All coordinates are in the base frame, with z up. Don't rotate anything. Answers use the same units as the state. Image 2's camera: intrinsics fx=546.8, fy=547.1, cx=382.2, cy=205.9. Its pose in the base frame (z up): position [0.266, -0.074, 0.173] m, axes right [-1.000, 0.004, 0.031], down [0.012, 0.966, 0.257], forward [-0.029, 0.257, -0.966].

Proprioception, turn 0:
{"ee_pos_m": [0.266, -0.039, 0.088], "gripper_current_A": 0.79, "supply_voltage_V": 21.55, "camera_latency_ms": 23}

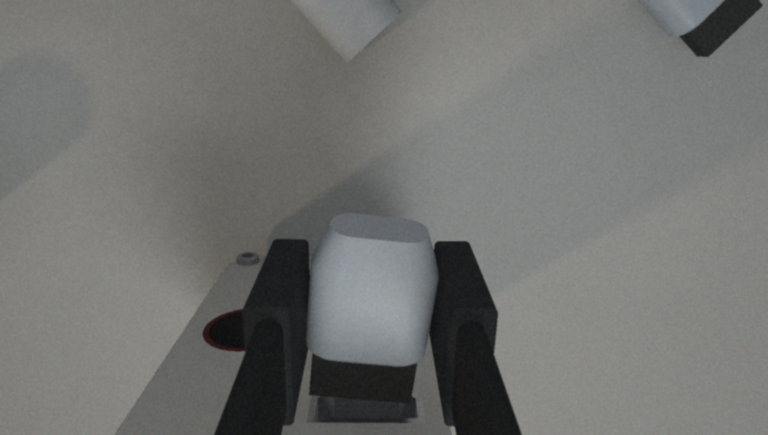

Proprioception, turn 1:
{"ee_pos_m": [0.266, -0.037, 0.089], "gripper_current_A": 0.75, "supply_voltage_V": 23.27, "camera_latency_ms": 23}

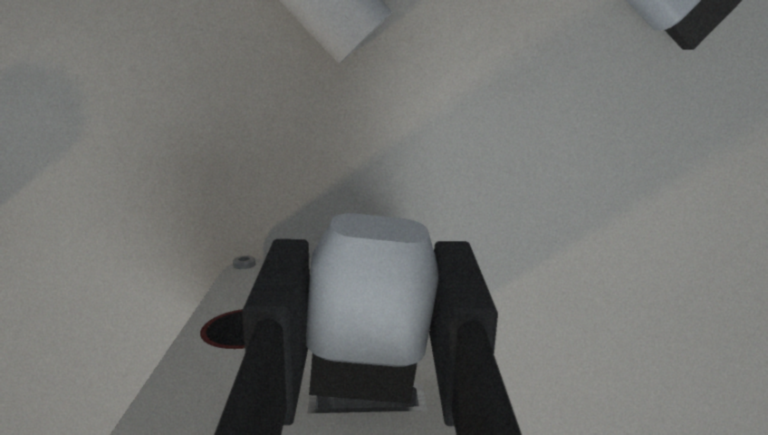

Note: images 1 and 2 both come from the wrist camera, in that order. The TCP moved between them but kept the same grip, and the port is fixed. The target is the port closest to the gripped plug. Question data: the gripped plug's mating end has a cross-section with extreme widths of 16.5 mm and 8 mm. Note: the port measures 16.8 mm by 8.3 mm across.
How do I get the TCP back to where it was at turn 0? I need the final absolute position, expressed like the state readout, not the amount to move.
[0.266, -0.039, 0.088]
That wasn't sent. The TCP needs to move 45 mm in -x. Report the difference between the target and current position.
[-0.045, 0.000, 0.000]
